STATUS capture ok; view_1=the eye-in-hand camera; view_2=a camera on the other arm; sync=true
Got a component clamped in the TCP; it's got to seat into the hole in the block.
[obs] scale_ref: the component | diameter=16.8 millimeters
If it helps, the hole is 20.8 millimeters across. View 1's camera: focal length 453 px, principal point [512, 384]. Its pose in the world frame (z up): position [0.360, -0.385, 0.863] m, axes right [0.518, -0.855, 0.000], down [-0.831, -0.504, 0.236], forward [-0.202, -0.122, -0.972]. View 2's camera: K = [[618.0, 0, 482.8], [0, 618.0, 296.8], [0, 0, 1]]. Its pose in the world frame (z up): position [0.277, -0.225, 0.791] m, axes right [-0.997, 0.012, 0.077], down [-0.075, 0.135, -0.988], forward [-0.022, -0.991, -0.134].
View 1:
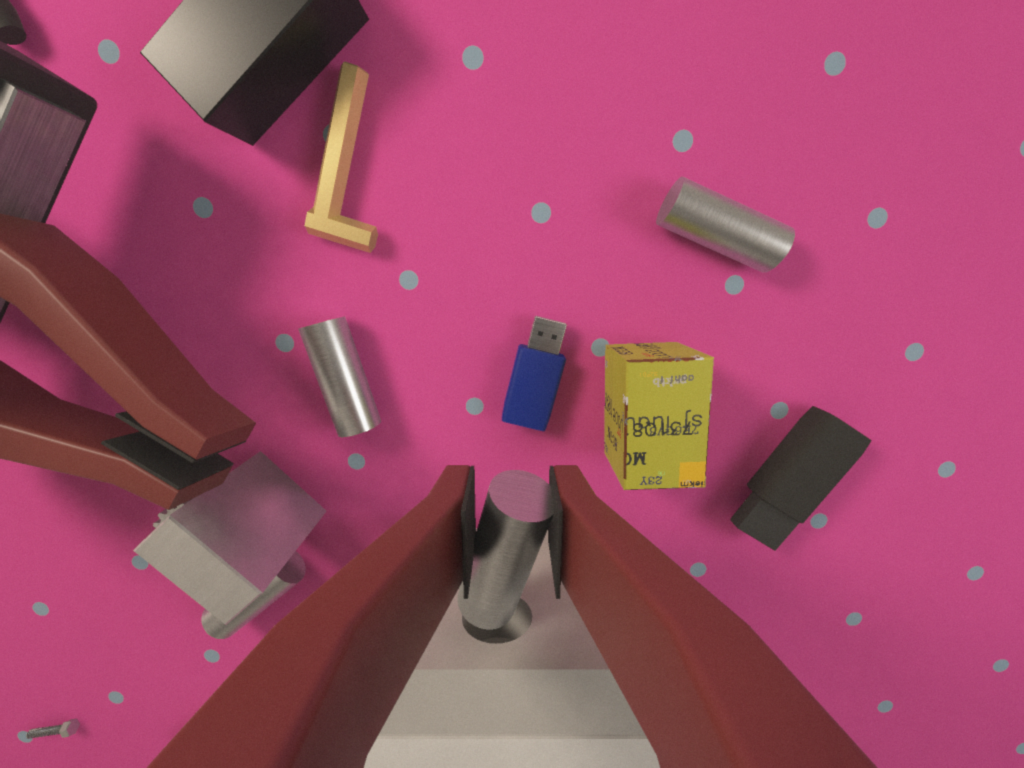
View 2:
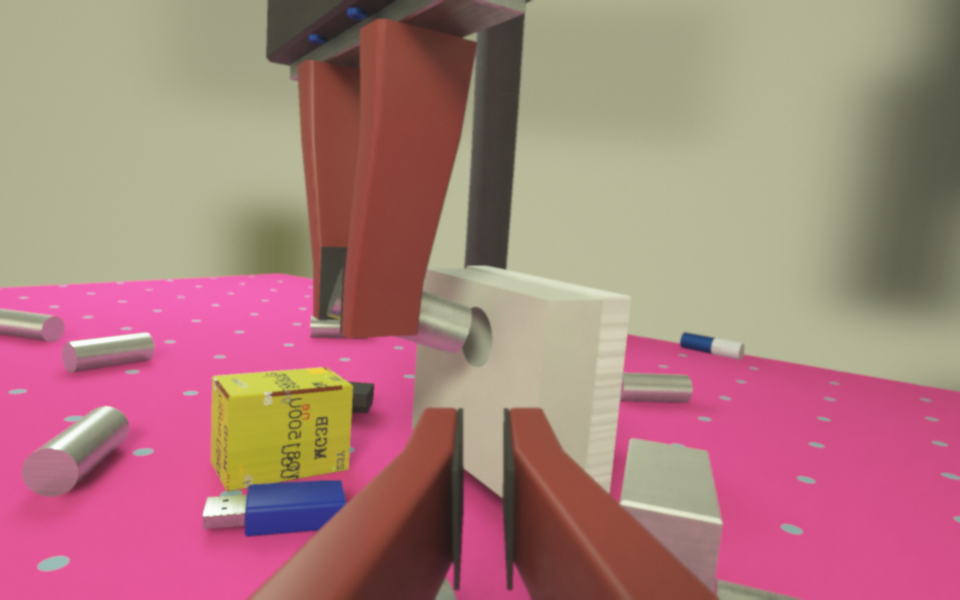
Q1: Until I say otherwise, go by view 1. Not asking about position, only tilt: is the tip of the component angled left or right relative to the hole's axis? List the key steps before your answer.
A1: Tip at [486, 600]
30 mm back along its center line: [511, 528]
If it were straight, that would be at [485, 504]
The difference has a component of 25.5 px right
At about 3.85 px/mm, that's 25.5 / 3.85 = 6.6 mm
Its tail end leans asin(6.6 / 30) = 13° that way, so its tip points left
Final answer: left

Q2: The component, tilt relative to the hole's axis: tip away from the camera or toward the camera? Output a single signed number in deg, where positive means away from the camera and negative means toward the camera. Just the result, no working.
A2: 18

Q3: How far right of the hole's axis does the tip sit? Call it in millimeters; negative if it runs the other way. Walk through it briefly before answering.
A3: Tip at [486, 600], hole at [497, 615]
Gap along the axis ≈ 7.9 mm
Pushed straight in, it lands at [487, 624]
Its miss has a component of 10.2 px left
Scale that way ≈ 3.43 px/mm
Offset = 10.2 / 3.43 = 3.0 mm
Final answer: -3.0

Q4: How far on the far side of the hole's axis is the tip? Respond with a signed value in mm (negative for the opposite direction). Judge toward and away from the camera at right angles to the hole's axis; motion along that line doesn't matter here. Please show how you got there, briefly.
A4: View 1: tip at [486, 600], hole at [497, 615]
View 2: tip at [460, 330], hole at [475, 337]
Let g be the gap along the axis, d the offset away from view 1's camera, and s the offset to the right in view 1
s ≈ -3.0 mm
In view 1 it looks 4.0 mm out along the axis: 0.76 g + 0.65 d + 0.01 s = 4.0
In view 2 it looks -2.5 mm across the axis (down is positive): 0.98 d - 0.18 s = -2.5
Solving: g = 8.0 mm, d = -3.1 mm
Final answer: -3.1
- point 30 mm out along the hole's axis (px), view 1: [496, 524]
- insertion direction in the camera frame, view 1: [0.00, 0.97, 0.24]
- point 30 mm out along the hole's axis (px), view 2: [394, 340]
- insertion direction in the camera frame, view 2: [0.85, -0.01, 0.53]
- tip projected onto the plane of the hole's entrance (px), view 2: [480, 329]

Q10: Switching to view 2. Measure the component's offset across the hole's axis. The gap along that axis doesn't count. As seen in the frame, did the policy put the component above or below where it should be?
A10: Above

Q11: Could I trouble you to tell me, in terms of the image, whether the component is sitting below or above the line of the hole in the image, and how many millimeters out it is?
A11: Above, 2.5 mm
